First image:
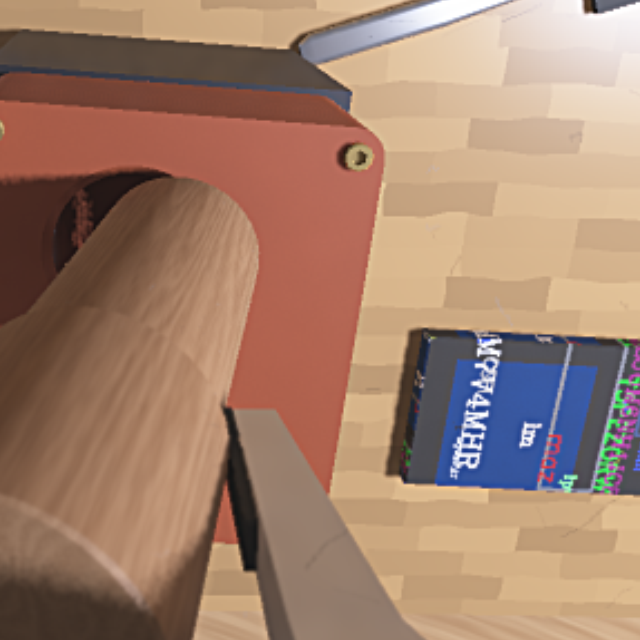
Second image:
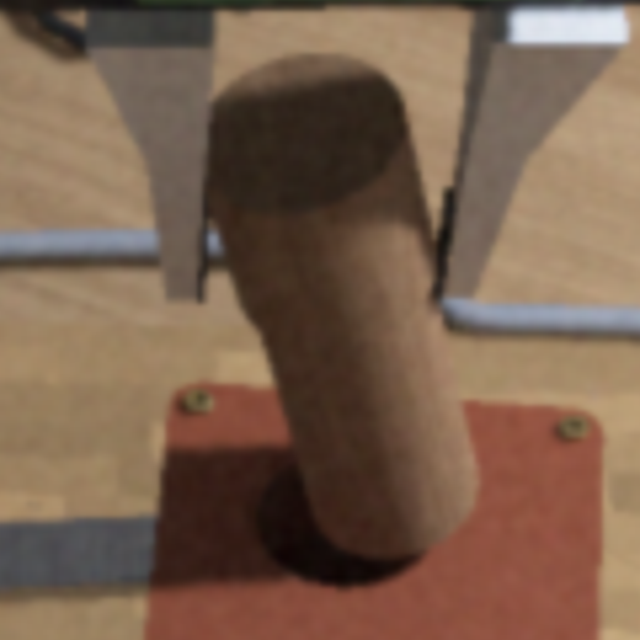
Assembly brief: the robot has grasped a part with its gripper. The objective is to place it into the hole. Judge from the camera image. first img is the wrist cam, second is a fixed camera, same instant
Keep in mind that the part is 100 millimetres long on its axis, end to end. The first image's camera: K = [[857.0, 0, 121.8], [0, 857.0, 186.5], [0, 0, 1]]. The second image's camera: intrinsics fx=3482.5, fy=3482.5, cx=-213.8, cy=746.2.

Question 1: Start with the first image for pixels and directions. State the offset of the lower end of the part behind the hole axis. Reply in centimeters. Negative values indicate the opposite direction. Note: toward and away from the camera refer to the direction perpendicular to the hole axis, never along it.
-0.1
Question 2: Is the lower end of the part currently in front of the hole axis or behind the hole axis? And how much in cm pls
In front, 0.1 cm
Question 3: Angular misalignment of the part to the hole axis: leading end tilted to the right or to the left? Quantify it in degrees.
Right, 13 deg
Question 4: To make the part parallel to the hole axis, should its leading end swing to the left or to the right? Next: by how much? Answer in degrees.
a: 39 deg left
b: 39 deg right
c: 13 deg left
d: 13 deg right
c
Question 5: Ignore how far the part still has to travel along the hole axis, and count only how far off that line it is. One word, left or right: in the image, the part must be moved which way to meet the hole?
left
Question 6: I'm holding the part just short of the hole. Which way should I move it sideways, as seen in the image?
Left.
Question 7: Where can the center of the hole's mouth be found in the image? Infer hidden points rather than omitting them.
x=130, y=251
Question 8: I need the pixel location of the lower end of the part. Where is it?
x=180, y=250
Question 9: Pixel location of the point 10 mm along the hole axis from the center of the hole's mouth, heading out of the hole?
x=130, y=271
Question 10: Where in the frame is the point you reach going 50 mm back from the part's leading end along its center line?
x=118, y=375
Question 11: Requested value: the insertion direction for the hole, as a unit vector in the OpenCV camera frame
[0.00, -0.28, 0.96]
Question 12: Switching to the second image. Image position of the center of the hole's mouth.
x=341, y=512
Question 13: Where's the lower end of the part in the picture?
x=396, y=496
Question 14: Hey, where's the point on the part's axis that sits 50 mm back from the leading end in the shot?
x=350, y=326
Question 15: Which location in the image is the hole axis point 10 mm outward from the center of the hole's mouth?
x=345, y=480
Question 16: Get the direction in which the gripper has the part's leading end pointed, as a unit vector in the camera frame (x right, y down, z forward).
[0.30, 0.53, 0.80]
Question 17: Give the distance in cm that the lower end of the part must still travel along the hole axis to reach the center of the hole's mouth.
0.3 cm
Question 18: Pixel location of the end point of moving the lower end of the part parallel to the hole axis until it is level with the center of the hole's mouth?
x=394, y=506
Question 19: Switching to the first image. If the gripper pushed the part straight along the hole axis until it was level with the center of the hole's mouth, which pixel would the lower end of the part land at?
x=179, y=244
